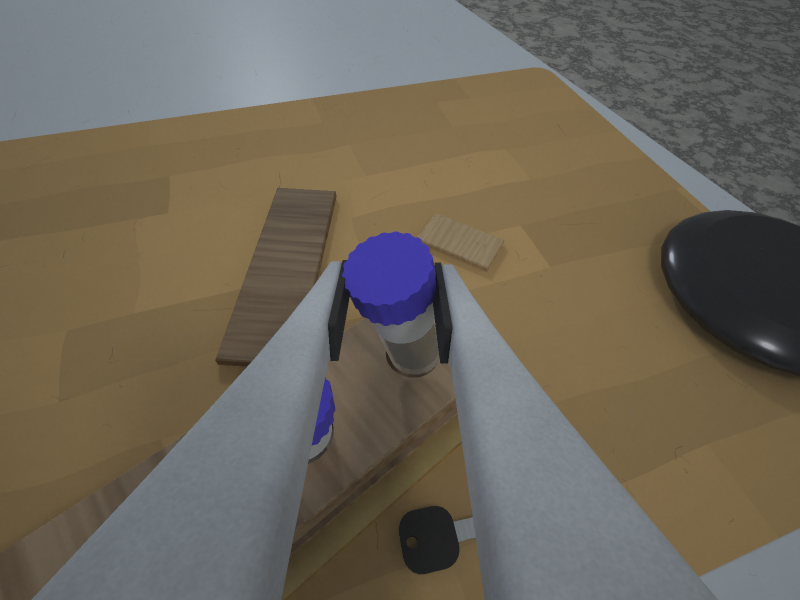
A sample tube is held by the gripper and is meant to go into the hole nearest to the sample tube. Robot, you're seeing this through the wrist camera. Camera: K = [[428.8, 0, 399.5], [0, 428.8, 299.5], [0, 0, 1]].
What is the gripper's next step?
Swing the sample tube's rear end 12 degrees to the right and 5 degrees further from the camera, pivoting on its bottom. Move the sample tube 1 mm to the left and 3 mm further from the camera. Then guide it straight in.
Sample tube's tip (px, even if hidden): (416, 350)
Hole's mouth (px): (412, 353)
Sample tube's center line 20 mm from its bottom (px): (406, 321)
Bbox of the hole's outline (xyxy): [385, 330, 439, 377]
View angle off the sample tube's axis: 28 degrees
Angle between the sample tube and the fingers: 67 degrees
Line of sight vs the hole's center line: 30 degrees
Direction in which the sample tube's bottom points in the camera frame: [0.19, 0.55, 0.82]
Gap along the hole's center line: 8 mm
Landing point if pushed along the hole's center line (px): (415, 361)
